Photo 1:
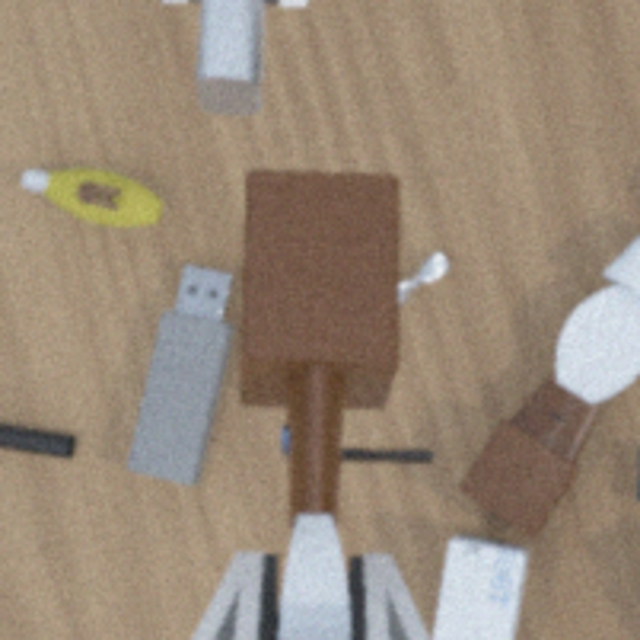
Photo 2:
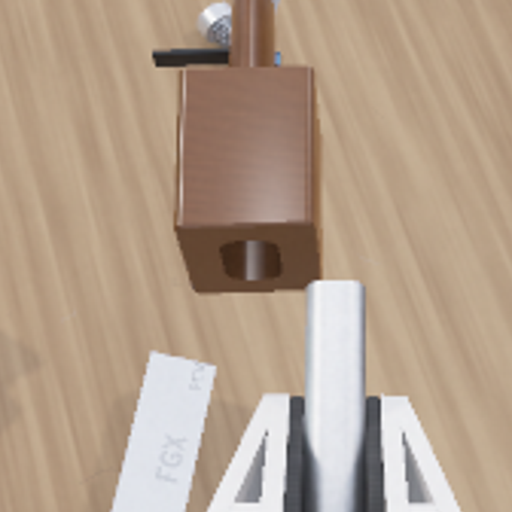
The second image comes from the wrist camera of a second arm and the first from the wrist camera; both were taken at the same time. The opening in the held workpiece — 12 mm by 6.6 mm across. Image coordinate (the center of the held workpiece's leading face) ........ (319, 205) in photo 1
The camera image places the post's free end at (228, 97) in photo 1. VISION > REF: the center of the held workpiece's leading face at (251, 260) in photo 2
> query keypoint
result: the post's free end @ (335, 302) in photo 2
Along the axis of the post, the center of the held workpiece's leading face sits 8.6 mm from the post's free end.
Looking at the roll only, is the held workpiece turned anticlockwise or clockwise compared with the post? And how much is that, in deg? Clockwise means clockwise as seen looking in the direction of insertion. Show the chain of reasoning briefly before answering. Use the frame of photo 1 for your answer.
Across its leading end, its midline runs from (245, 202) to (392, 207)
Matched to the post, that would run from (245, 203) to (393, 206)
So it's rolled about 2° clockwise
So: clockwise, 2°
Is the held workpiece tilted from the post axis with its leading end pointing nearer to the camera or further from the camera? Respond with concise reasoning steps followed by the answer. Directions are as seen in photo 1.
If it were straight, the held workpiece would be seen about 74° from end-on
It's seen about 71° from end-on
Its tail end leans 74 - 71 = 3° nearer to the camera, so its leading end points further from the camera
So: further
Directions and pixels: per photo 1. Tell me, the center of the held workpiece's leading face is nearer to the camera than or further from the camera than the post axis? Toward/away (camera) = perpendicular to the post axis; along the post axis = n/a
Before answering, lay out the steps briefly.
Photo 1: leading end at (319, 205), post at (228, 97)
Photo 2: leading end at (251, 260), post at (335, 302)
Let g be the gap along the axis, d the offset away from photo 1's camera, and s the offset to the right in photo 1
s ≈ 9.9 mm
In photo 1 it looks 10.6 mm out along the axis: 0.94 g + 0.33 d - 0.01 s = 10.6
In photo 2 it looks 4.6 mm out along the axis: 0.92 g - 0.39 d - 0.01 s = 4.6
Solving: g = 8.5 mm, d = 8.1 mm
So: further
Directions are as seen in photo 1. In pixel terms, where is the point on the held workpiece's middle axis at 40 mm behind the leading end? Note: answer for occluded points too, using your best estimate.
(311, 592)
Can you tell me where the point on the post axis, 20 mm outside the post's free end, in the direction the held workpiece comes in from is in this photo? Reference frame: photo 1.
(218, 290)
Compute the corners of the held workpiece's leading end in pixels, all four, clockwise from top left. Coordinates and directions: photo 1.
(245, 168), (401, 173), (385, 238), (245, 234)
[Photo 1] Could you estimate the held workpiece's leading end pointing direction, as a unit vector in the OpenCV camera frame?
[0.01, -0.96, 0.29]
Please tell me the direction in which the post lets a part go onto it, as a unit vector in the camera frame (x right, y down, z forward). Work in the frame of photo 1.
[0.04, -0.97, 0.24]
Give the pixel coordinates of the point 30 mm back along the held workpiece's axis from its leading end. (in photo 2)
(253, 29)
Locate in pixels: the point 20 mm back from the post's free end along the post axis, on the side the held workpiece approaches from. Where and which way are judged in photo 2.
(337, 137)
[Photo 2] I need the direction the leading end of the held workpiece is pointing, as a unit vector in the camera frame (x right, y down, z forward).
[0.02, 0.88, -0.47]
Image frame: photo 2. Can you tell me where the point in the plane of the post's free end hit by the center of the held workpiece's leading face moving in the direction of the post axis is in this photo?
(248, 331)
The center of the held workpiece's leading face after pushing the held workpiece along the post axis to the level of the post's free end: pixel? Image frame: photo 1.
(322, 127)
